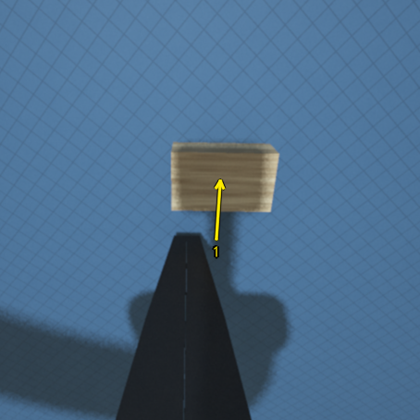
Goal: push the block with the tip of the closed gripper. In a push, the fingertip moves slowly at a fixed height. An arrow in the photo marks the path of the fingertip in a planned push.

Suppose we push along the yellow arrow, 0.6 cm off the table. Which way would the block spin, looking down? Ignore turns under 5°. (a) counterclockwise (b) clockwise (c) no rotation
c
